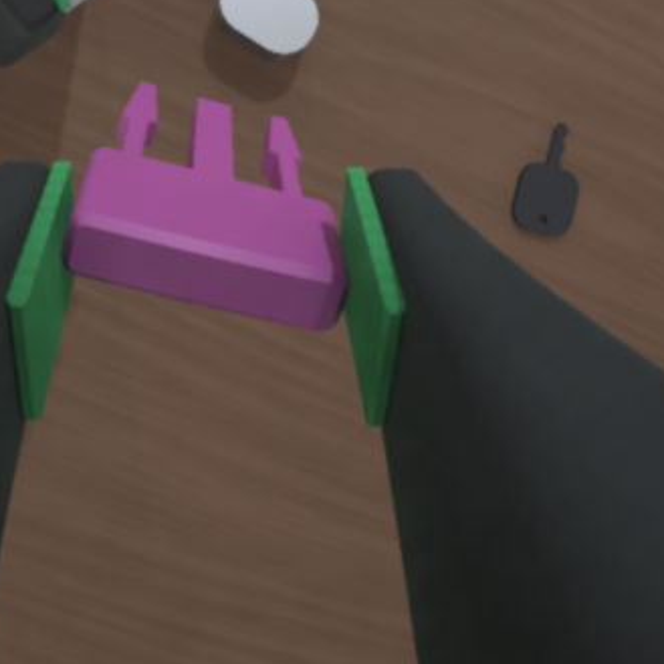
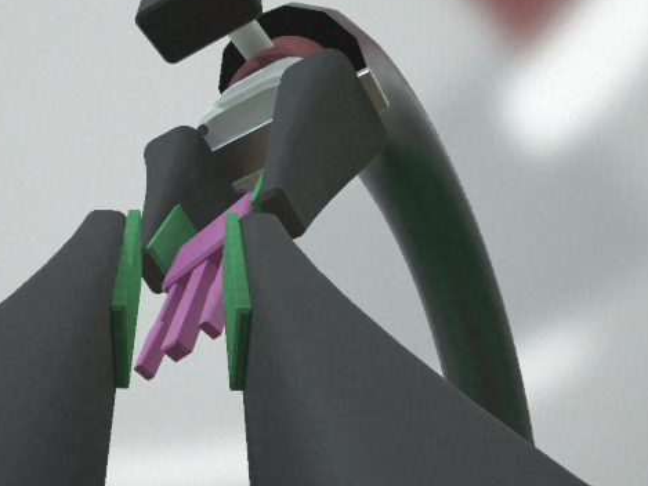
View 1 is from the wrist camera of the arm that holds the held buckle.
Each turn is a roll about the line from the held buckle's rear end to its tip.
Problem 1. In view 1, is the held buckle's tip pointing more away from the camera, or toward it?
away
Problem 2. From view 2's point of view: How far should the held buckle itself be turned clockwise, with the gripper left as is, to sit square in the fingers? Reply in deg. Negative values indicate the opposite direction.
14.0
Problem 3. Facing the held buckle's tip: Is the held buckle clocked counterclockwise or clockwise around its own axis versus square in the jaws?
counterclockwise
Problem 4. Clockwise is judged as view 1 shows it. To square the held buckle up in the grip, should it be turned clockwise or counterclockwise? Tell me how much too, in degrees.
14.0 deg counterclockwise
